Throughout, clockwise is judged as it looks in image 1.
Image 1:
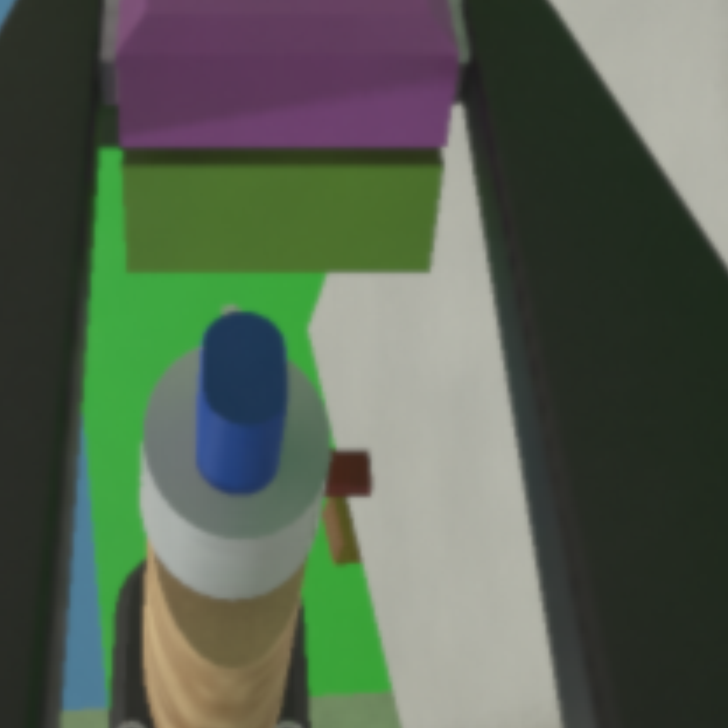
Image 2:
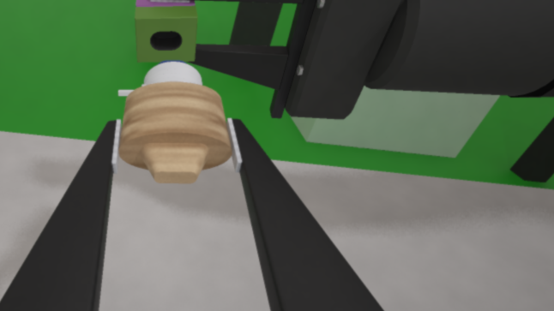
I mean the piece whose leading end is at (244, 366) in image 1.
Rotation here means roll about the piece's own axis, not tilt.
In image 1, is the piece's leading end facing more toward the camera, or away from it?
Toward
